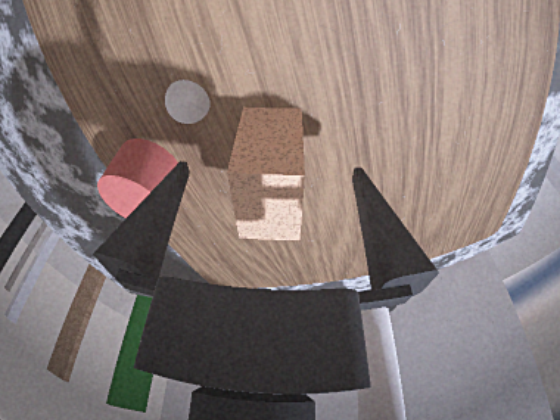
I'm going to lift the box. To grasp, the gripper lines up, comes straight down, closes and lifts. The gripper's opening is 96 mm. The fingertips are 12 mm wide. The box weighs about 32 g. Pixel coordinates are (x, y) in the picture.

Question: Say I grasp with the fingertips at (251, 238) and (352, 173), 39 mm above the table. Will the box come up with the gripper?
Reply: No
